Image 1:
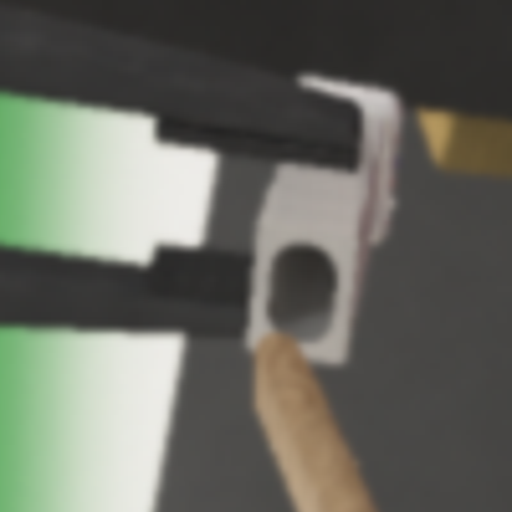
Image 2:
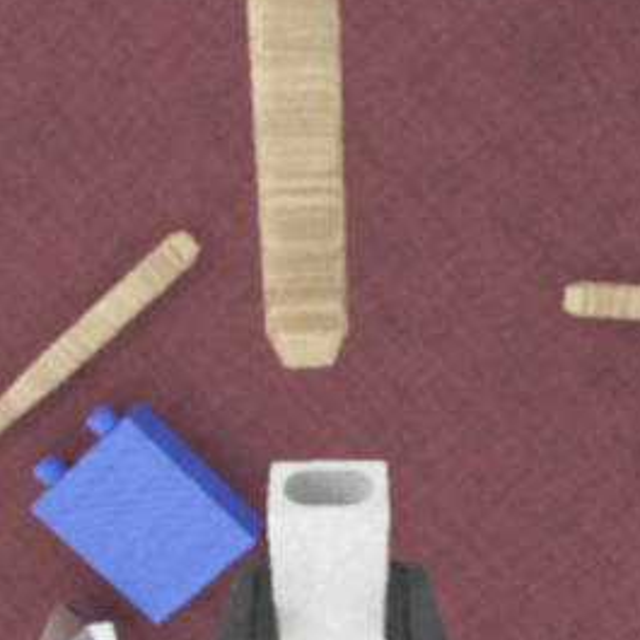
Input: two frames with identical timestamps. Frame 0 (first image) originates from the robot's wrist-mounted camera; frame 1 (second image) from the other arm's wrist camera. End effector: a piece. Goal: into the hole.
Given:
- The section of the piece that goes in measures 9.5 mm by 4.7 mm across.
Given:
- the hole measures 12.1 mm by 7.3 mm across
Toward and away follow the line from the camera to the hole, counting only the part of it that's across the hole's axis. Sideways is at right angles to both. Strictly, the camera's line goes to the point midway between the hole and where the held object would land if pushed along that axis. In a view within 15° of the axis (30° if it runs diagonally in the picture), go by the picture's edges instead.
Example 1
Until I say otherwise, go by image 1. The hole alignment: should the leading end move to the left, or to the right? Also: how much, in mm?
right, 1.3 mm
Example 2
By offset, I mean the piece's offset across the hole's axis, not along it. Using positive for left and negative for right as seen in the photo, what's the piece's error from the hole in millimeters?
+1.3 mm
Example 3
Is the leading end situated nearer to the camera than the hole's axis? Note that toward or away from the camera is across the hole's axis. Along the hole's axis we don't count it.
yes
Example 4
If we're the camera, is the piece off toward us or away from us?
toward us
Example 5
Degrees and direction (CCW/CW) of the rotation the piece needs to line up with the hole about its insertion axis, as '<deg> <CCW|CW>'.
5 CW
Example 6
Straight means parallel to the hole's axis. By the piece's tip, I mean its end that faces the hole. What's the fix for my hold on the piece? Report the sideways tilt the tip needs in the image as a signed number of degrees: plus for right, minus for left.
18°
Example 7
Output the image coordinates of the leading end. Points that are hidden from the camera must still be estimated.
(270, 358)
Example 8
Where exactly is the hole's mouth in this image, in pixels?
(302, 294)
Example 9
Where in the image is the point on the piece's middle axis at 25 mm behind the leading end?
(323, 482)
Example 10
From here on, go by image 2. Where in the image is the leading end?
(308, 364)
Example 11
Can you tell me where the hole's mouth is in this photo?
(328, 487)
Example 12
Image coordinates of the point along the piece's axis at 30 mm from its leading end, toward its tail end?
(296, 93)
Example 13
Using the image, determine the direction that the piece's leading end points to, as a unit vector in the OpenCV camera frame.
[0.02, 0.94, 0.35]
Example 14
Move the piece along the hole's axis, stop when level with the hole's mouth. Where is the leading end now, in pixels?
(313, 492)
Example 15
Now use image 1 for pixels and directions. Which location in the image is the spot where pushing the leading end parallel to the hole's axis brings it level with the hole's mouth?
(294, 276)
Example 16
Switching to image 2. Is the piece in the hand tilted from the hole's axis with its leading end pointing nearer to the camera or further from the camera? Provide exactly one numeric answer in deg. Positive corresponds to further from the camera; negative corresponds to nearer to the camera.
-19
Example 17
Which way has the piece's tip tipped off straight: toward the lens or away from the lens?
Toward the lens, by 19°.
